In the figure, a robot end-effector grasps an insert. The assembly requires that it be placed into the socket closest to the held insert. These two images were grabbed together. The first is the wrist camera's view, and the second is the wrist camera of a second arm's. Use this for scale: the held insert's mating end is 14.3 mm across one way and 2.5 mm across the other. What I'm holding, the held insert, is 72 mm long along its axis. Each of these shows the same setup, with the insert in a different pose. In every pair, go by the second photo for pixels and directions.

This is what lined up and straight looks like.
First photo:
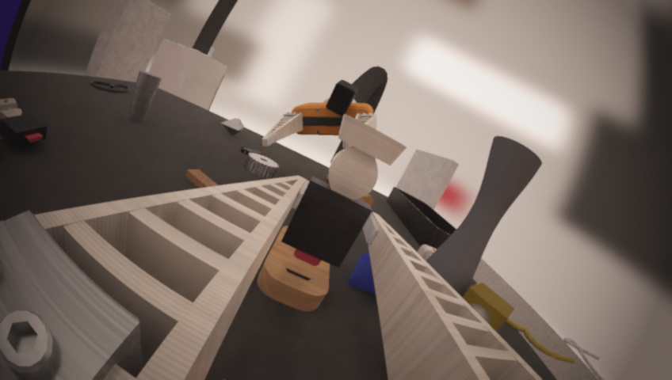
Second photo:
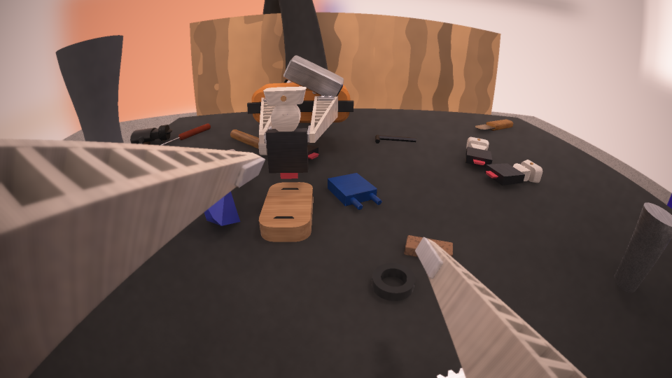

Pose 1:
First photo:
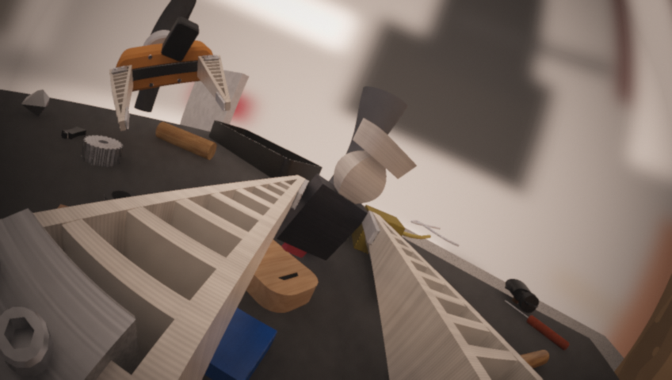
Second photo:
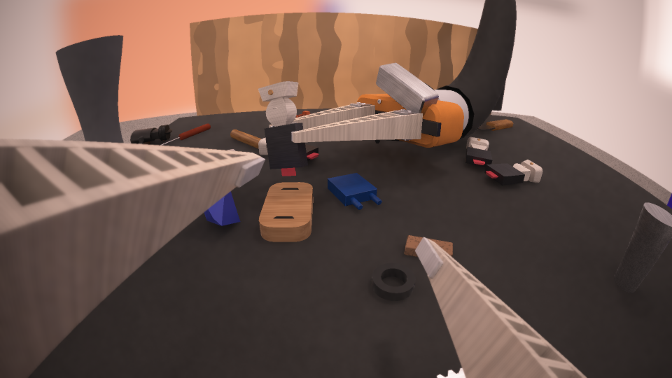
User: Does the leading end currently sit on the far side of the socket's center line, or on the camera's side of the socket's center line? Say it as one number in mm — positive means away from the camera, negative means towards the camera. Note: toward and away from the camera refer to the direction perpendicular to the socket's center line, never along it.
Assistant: -3.3
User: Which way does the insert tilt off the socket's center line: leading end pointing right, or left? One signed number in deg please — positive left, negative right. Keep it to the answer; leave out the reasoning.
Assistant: -5

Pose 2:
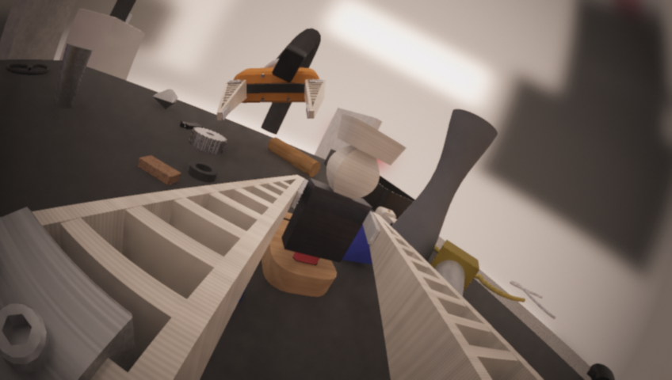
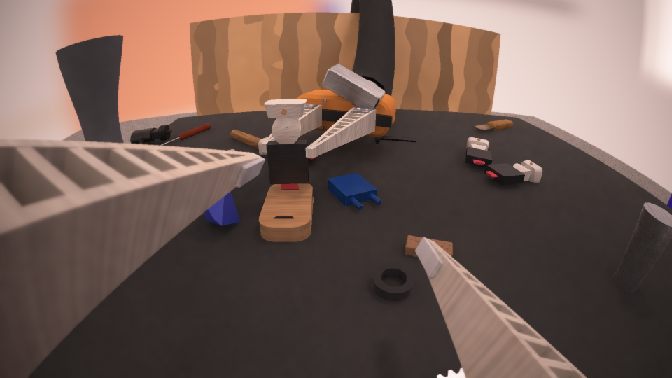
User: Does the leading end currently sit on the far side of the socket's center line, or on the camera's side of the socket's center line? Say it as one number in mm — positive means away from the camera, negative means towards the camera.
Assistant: -0.2
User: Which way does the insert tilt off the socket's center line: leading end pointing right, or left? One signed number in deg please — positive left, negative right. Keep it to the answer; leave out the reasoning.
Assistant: 0

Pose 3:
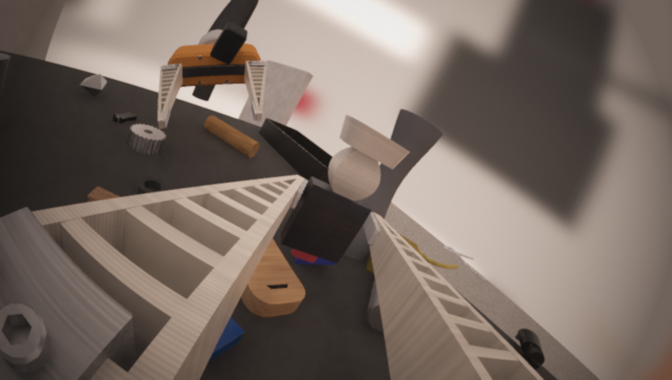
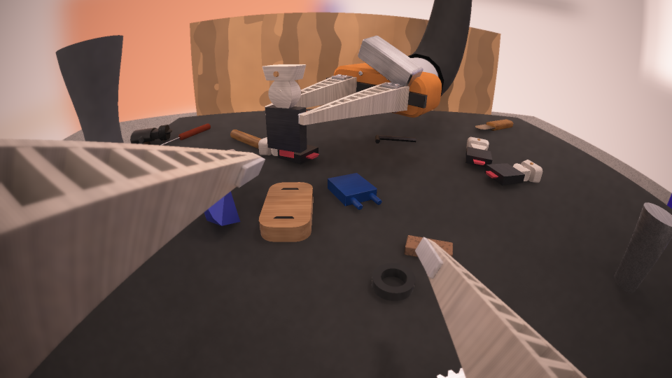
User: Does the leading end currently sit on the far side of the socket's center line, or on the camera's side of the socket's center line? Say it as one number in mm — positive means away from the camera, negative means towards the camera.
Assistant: 4.4
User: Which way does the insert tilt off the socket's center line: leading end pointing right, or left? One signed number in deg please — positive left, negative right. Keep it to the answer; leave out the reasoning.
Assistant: 0

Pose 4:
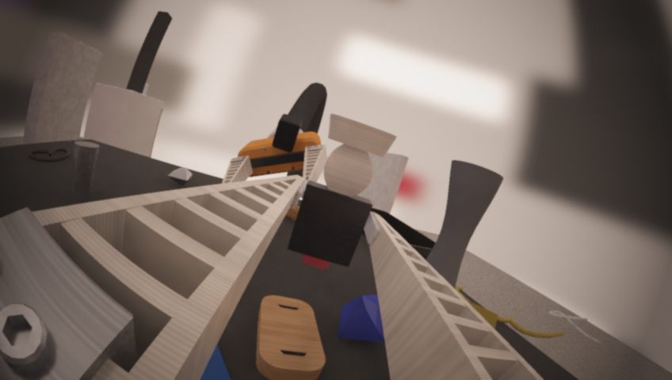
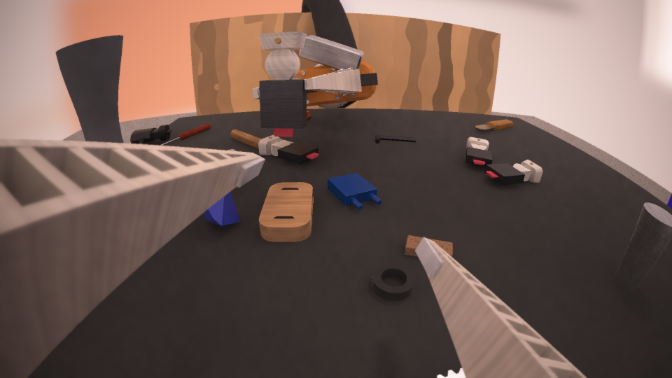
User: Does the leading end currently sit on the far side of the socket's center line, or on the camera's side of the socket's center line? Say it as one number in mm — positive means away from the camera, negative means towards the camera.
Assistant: -15.2
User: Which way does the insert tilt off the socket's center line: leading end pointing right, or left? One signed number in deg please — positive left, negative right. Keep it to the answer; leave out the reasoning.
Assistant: 1

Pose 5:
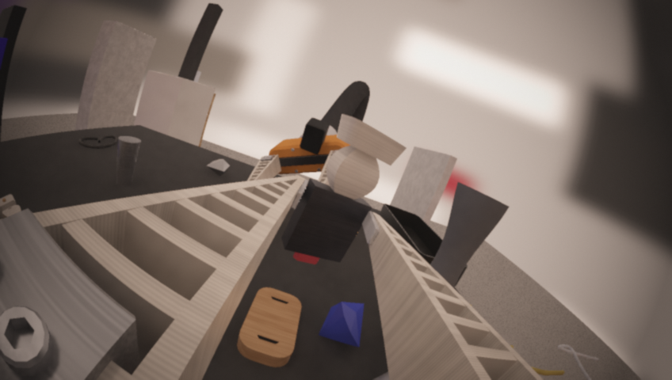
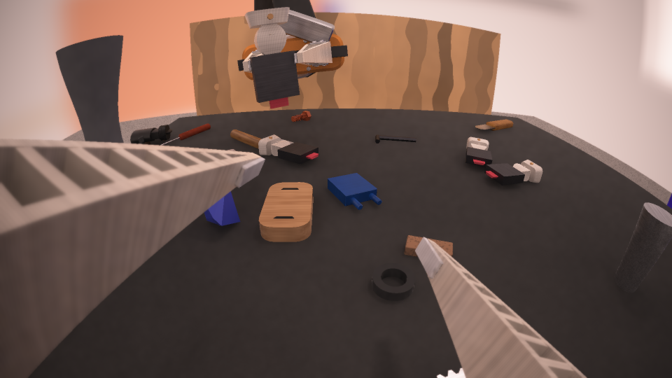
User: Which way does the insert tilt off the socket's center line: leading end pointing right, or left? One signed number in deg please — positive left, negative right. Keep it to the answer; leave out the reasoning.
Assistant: -6
